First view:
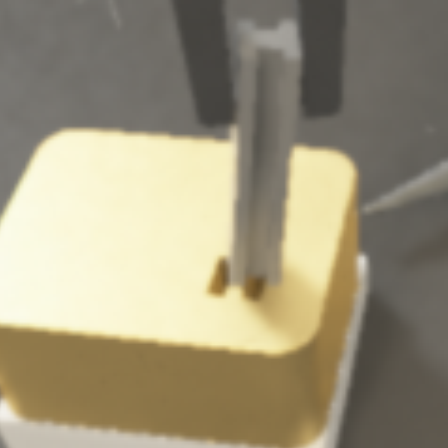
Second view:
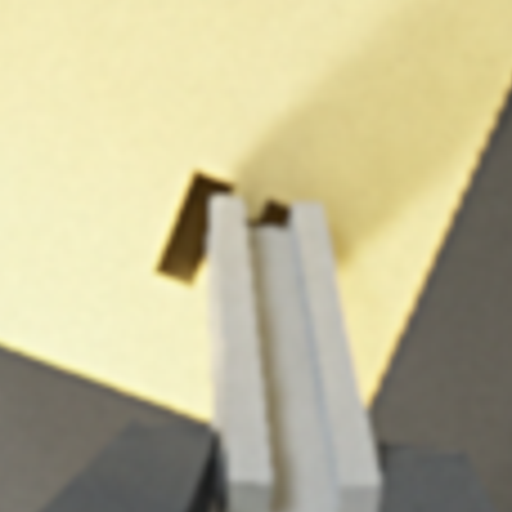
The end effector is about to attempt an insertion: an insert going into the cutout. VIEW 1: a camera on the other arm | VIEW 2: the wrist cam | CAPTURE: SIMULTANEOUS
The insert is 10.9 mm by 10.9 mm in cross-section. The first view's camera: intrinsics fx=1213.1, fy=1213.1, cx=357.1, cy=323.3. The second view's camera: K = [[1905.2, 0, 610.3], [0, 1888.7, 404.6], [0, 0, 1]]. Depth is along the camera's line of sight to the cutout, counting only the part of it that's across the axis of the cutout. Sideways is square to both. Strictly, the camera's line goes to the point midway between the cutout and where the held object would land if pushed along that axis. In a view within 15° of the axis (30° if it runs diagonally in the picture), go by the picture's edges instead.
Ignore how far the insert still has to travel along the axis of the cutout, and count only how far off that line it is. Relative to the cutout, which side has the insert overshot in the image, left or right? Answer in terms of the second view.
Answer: Right
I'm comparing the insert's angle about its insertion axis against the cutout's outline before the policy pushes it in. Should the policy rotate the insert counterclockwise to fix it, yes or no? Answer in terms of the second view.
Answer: No.
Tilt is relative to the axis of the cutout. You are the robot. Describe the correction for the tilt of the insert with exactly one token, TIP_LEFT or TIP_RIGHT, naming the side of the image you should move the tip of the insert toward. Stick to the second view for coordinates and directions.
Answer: TIP_RIGHT
